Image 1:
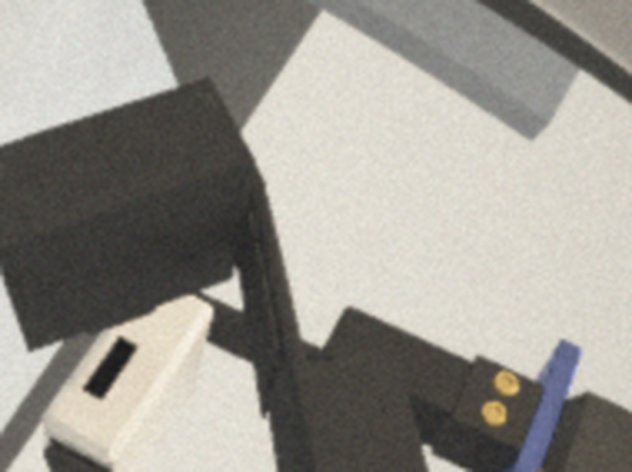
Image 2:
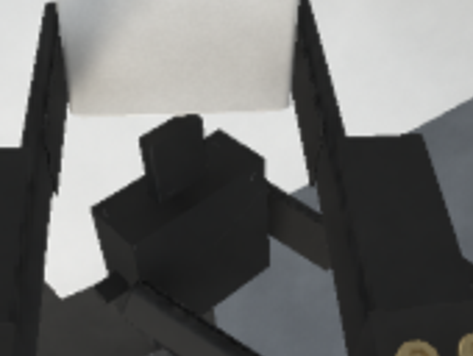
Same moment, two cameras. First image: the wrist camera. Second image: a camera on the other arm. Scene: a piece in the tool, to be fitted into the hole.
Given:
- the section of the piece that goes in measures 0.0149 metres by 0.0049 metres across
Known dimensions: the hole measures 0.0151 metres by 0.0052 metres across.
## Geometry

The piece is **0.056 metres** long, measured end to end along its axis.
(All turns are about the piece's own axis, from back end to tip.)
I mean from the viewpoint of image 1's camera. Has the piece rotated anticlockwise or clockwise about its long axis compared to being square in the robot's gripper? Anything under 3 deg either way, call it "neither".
Anticlockwise

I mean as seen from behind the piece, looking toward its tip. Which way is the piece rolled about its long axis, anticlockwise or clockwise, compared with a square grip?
Anticlockwise

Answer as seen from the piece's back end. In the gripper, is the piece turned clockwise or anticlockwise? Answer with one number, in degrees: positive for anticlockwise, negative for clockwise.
+20.3

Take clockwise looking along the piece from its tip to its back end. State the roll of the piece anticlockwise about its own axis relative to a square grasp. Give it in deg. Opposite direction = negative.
-20.3
